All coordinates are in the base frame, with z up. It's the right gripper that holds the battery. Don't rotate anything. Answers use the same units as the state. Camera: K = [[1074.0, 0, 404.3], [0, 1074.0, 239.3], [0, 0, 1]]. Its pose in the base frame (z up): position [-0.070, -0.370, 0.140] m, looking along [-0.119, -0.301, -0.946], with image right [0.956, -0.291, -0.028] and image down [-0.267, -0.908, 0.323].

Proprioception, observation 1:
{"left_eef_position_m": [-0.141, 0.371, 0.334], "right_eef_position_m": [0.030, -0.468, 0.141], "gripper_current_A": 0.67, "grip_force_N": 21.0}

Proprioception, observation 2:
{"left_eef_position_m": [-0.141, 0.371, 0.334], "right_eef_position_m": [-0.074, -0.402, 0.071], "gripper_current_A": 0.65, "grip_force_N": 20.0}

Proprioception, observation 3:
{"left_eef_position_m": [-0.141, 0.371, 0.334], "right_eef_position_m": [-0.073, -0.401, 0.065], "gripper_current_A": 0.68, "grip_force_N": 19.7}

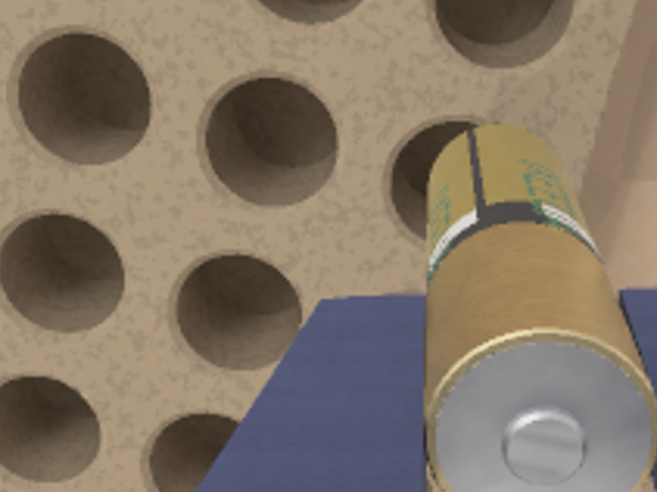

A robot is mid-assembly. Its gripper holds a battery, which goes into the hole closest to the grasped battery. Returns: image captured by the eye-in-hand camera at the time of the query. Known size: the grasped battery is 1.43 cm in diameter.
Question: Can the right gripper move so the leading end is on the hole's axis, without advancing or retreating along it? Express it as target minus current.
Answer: [-0.005, -0.002, 0.000]
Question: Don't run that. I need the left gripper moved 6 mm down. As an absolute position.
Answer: [-0.141, 0.371, 0.328]
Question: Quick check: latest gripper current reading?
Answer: 0.68 A
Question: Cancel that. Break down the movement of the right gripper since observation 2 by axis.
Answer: [0.001, 0.001, -0.006]
